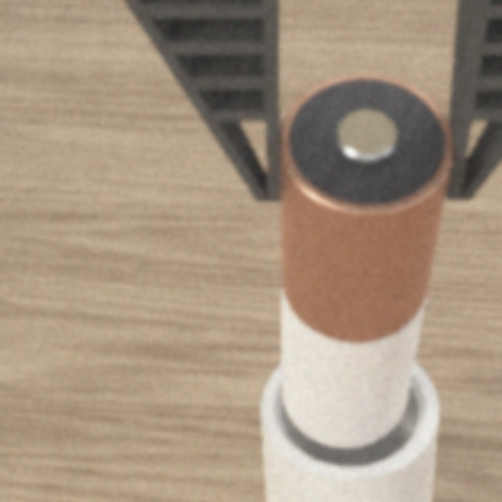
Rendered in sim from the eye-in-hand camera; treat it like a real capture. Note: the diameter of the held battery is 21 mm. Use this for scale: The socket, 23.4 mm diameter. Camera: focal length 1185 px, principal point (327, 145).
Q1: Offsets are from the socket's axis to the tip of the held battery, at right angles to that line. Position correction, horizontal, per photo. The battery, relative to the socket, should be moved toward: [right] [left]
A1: Right
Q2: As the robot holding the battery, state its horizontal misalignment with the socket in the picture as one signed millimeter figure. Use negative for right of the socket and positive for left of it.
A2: +0.9 mm
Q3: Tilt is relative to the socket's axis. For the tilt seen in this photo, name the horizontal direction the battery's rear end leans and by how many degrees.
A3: Right, 2.1°
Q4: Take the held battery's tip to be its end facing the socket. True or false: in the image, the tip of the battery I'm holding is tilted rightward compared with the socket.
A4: False
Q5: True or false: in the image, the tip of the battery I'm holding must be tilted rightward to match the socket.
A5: True
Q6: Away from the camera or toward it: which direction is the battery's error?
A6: Away from the camera.
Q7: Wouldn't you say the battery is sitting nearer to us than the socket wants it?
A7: No
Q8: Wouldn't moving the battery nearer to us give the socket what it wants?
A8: Yes
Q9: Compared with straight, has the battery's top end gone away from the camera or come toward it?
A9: Toward
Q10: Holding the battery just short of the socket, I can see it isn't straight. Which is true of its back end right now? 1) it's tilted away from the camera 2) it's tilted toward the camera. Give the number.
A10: 2
